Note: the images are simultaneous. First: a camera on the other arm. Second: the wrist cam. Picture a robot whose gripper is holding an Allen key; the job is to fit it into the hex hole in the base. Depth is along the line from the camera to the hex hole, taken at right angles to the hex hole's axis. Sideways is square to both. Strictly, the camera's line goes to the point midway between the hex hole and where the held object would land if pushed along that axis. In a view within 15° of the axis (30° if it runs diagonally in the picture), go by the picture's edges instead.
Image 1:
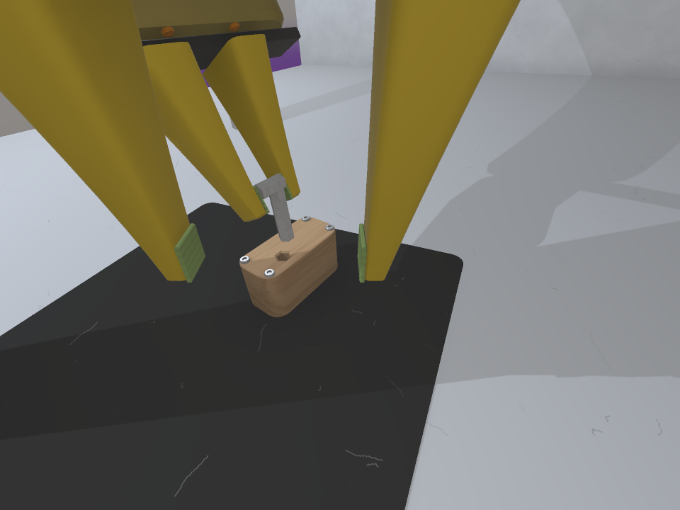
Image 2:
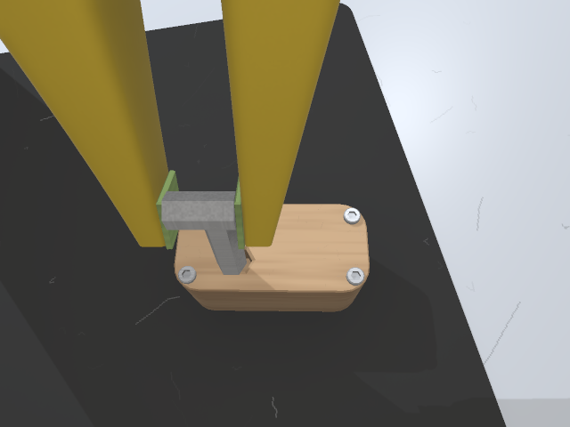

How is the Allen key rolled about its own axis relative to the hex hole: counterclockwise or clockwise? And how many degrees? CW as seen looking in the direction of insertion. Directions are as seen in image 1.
counterclockwise, 1°

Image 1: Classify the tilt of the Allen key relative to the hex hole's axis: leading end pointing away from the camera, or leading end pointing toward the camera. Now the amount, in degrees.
toward, 4°

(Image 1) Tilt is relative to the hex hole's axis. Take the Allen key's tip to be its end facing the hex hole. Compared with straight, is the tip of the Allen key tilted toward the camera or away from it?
The tip is tilted 4° toward the camera.

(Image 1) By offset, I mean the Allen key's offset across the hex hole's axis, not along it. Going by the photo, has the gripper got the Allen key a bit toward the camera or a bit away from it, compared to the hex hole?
A bit toward the camera, 4.9 mm.
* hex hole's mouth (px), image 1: (283, 255)
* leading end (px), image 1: (287, 238)
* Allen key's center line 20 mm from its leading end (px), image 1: (280, 208)
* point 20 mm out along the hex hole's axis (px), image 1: (278, 230)
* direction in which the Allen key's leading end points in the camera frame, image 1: [0.11, 0.81, 0.57]
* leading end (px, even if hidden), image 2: (232, 263)
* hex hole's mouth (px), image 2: (238, 259)
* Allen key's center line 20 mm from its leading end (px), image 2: (224, 236)
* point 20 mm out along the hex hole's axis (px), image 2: (231, 240)
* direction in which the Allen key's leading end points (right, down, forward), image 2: [0.00, 0.48, 0.88]
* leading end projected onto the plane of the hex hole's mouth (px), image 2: (238, 277)
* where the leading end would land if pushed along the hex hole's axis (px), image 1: (290, 258)
